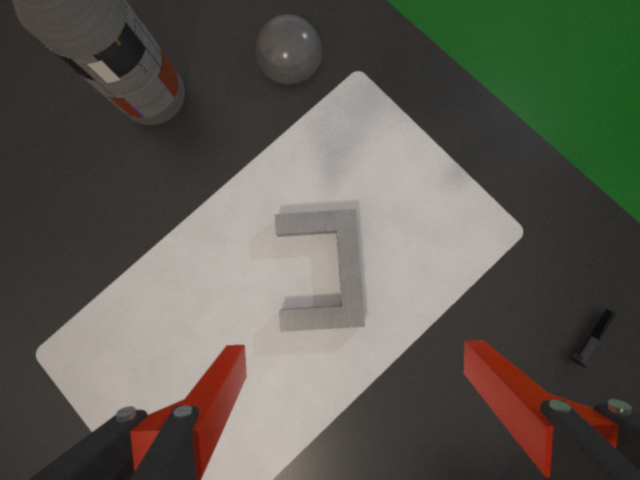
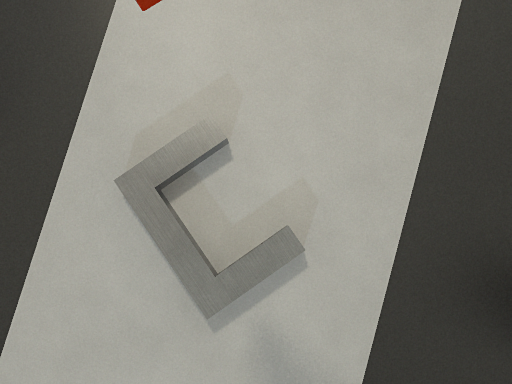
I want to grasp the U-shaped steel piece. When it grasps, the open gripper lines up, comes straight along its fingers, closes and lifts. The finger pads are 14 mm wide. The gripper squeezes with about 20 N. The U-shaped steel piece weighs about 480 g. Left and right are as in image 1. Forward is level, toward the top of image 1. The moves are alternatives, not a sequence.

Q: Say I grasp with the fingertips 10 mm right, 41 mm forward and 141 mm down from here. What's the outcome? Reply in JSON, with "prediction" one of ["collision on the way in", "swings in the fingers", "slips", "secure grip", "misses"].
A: {"prediction": "misses"}

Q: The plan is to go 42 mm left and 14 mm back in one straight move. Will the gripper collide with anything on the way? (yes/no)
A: no

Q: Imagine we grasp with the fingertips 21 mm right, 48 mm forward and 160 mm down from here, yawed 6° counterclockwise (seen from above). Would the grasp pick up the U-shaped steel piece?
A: Yes

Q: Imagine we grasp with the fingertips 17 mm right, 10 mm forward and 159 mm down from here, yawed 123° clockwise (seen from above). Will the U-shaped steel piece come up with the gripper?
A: No

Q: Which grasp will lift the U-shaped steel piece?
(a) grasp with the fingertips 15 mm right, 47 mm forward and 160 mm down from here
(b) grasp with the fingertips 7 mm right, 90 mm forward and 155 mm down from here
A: (a)

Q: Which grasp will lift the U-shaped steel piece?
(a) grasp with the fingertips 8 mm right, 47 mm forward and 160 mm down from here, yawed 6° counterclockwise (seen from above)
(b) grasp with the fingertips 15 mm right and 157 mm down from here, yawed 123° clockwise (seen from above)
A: (a)

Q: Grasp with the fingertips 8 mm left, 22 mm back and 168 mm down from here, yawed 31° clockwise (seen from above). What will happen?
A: A finger hits the U-shaped steel piece on the way in.

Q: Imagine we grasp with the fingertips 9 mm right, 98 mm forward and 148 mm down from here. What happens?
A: The fingers miss it, and close on air.

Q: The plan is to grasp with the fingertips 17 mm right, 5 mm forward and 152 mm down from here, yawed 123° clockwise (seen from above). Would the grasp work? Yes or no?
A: No

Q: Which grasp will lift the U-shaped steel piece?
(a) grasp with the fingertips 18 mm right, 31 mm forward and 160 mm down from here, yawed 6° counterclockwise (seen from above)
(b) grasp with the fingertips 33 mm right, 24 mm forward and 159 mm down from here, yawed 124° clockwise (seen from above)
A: (a)

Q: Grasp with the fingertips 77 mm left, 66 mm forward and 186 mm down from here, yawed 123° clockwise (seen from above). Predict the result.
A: A finger hits the table on the way in.
